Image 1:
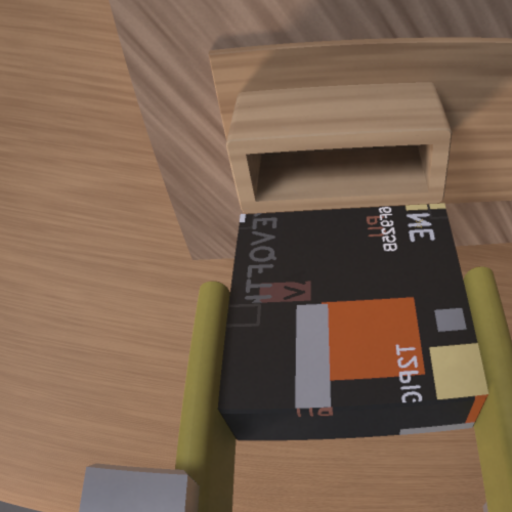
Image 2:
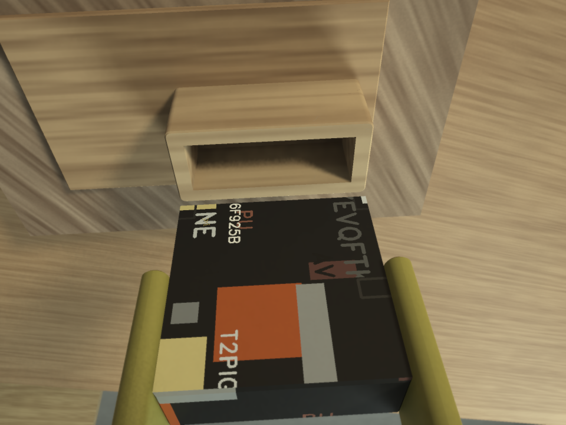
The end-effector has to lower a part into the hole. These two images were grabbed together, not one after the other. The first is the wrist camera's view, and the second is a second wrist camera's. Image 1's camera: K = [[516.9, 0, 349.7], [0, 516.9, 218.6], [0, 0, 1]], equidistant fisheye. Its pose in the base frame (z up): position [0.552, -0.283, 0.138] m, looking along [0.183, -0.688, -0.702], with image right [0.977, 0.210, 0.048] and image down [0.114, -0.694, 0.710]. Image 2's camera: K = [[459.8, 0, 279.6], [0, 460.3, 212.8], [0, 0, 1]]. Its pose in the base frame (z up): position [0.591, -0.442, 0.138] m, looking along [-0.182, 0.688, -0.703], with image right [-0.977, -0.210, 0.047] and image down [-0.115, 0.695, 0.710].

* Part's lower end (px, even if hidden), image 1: (343, 229)
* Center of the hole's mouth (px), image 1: (340, 173)
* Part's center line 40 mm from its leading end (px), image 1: (352, 397)
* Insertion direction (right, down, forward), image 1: [-0.05, -0.71, 0.70]
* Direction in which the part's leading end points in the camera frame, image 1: [-0.05, -0.71, 0.70]
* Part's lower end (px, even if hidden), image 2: (274, 219)
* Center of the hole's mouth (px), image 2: (271, 164)
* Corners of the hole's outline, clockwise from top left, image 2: (183, 145), (356, 136), (351, 182), (193, 190)
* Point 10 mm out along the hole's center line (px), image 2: (272, 189)
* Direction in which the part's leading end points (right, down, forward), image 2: [-0.05, -0.71, 0.70]
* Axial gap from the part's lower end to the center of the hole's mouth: 20.0 mm
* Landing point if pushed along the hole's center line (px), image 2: (271, 167)
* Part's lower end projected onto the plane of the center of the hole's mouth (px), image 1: (340, 170)
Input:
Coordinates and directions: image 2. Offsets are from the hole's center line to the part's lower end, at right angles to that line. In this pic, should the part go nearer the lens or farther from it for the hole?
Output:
Nearer
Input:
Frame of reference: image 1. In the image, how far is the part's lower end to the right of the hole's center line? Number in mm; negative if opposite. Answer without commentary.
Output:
0.0
